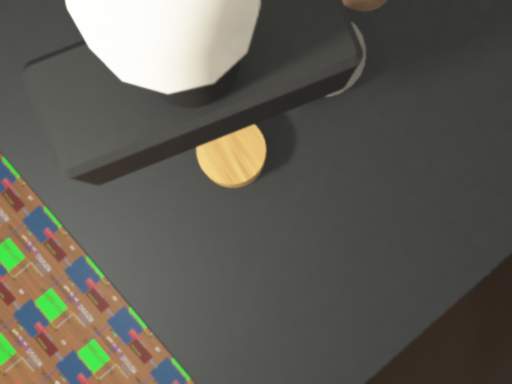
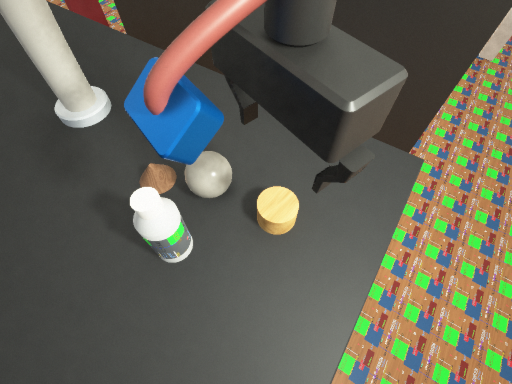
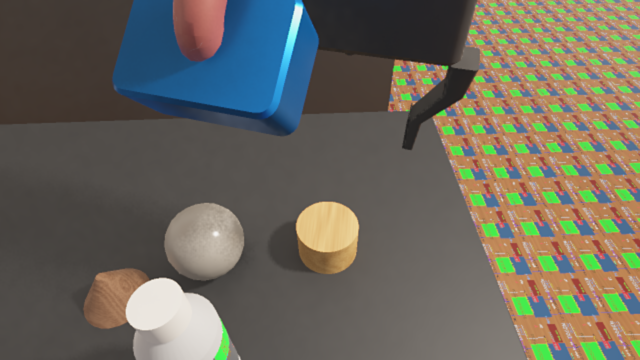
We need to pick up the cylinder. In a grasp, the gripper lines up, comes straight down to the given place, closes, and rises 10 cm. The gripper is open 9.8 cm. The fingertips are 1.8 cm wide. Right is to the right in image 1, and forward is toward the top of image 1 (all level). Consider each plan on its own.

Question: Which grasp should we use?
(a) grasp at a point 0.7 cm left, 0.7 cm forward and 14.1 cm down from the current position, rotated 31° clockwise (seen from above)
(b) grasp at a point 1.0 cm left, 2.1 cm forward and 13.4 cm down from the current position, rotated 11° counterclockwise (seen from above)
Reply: (a)
